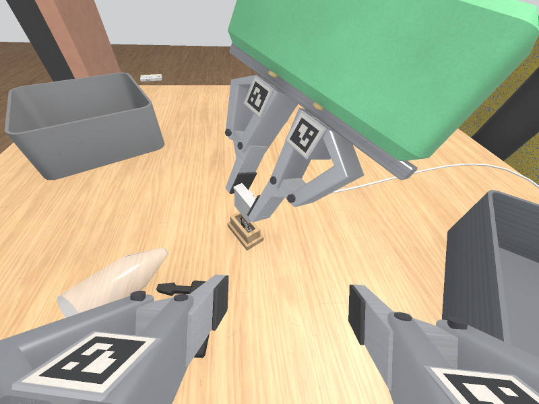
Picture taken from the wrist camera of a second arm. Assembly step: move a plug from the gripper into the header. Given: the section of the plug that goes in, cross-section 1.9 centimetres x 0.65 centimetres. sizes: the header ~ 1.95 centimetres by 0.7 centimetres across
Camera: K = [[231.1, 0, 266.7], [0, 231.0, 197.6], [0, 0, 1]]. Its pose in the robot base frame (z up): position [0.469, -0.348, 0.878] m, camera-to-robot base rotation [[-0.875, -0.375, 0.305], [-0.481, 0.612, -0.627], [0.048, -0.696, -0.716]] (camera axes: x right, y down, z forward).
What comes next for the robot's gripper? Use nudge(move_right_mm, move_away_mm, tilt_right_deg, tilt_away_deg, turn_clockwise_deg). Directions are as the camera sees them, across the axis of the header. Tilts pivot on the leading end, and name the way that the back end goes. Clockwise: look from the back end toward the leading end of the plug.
nudge(-0.1, -0.1, -4, 6, 0)
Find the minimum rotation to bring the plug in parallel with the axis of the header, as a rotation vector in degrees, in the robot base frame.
[3, 6, 0]
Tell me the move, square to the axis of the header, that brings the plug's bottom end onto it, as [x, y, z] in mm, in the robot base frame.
[0.0, 0.1, 0.0]
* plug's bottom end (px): [244, 212]
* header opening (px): [244, 222]
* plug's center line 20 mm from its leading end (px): [245, 195]
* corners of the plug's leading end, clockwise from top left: [234, 205], [241, 201], [255, 219], [248, 223]
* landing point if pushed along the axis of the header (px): [245, 222]
